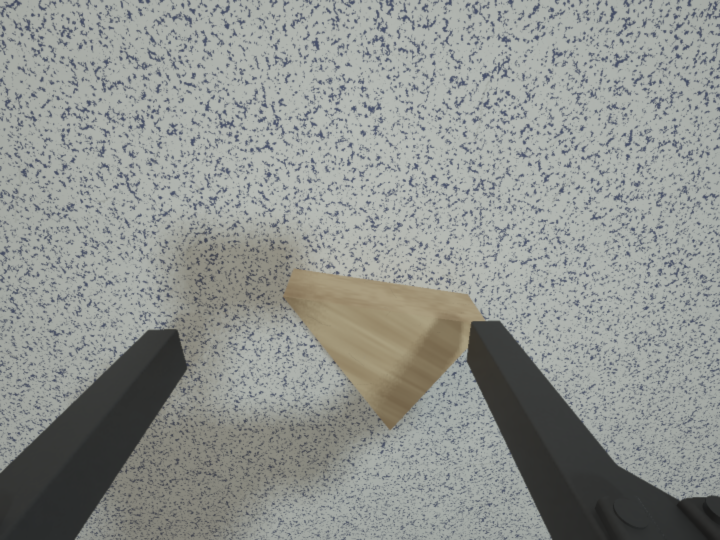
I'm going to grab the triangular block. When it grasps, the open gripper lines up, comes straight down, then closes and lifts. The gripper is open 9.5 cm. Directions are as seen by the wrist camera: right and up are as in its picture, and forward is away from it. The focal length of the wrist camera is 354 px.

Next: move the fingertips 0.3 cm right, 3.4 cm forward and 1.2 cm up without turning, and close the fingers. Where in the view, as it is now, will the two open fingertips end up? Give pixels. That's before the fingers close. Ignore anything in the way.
(229, 304) and (451, 299)

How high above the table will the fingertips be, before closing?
1.1 cm

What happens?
A finger hits the triangular block on the way in.

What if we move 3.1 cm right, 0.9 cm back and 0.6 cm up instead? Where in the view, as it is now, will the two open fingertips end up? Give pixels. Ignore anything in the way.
(268, 336) and (575, 328)

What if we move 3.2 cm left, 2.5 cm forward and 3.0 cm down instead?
(132, 411) and (370, 404)

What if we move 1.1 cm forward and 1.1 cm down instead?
(198, 373) and (459, 365)

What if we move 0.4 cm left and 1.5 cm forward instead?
(192, 340) and (445, 333)

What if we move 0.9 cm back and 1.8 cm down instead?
(167, 416) and (477, 407)

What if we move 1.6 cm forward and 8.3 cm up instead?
(203, 119) and (455, 114)

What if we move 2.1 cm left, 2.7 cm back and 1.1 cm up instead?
(46, 330) and (418, 320)
